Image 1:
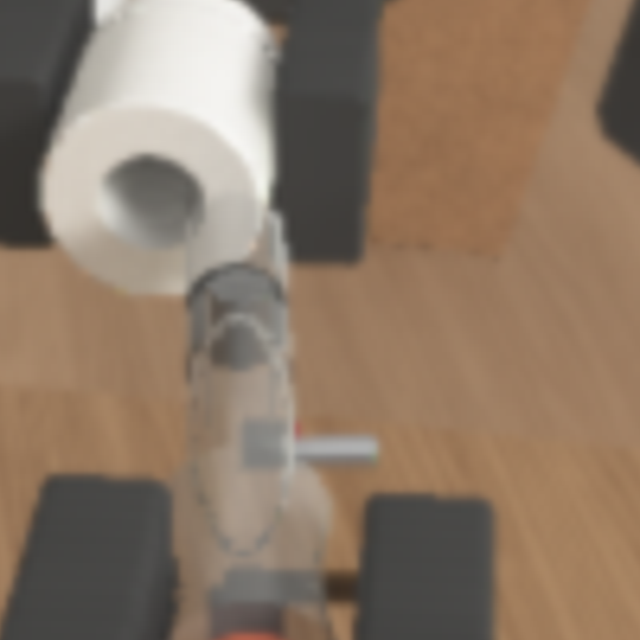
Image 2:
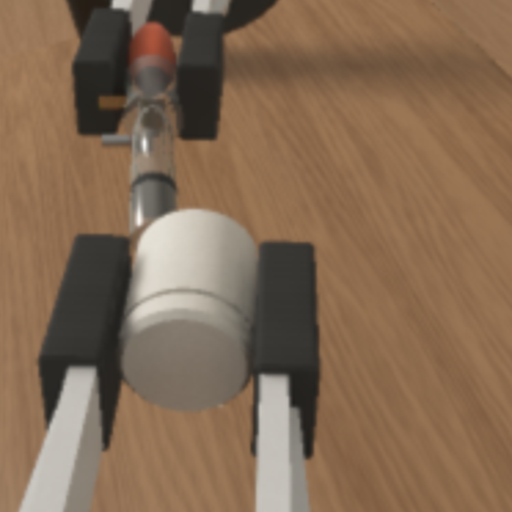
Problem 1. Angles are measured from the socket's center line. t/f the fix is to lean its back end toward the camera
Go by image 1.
false
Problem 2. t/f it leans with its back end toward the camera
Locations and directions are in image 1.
true
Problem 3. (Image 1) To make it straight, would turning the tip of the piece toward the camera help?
Yes
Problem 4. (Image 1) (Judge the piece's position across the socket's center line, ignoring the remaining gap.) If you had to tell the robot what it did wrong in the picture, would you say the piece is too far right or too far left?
I'd say it's too far right.
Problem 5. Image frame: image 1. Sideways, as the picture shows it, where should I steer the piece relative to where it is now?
Further left
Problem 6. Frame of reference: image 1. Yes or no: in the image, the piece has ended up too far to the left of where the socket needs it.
No
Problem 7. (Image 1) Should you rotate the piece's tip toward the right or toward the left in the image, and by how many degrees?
Toward the right, 7°
